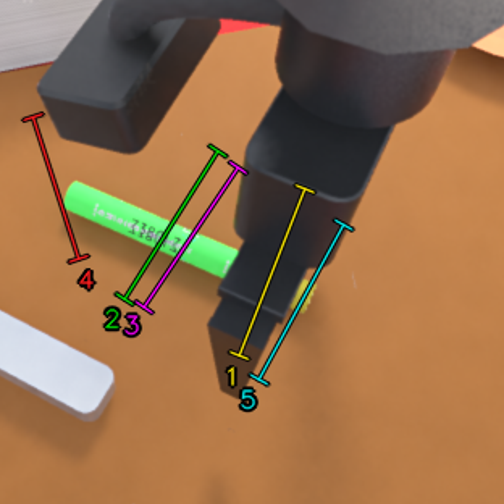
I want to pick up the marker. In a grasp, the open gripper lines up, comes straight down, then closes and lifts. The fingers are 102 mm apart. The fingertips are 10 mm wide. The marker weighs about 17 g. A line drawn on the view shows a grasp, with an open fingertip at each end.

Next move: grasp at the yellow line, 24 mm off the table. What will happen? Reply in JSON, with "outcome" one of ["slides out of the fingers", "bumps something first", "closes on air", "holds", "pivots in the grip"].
{"outcome": "closes on air"}
